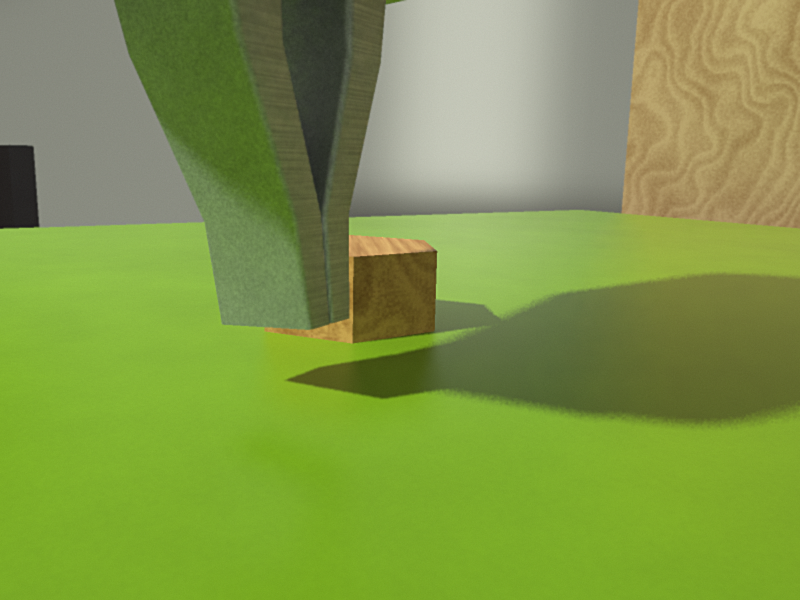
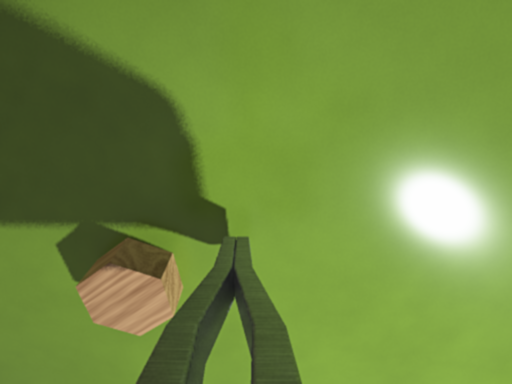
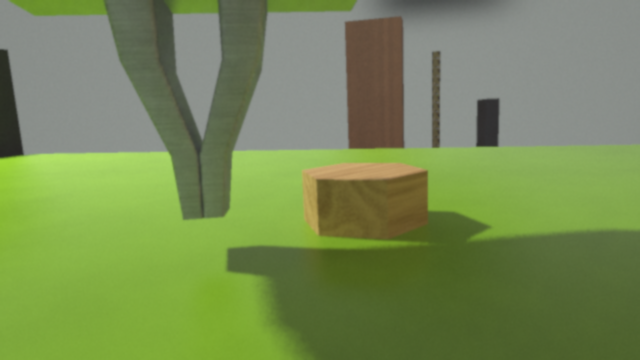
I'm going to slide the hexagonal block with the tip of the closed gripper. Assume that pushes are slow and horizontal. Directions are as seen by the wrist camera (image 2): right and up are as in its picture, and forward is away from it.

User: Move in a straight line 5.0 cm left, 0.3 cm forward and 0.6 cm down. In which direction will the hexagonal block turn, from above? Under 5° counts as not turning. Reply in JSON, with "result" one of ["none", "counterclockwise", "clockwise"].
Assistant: {"result": "counterclockwise"}

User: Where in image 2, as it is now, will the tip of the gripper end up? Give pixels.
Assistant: (130, 264)

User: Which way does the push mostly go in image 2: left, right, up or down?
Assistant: left

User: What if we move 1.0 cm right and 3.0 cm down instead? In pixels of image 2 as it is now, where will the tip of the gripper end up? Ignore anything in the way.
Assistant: (259, 318)

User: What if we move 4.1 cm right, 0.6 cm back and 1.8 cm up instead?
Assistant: (329, 214)
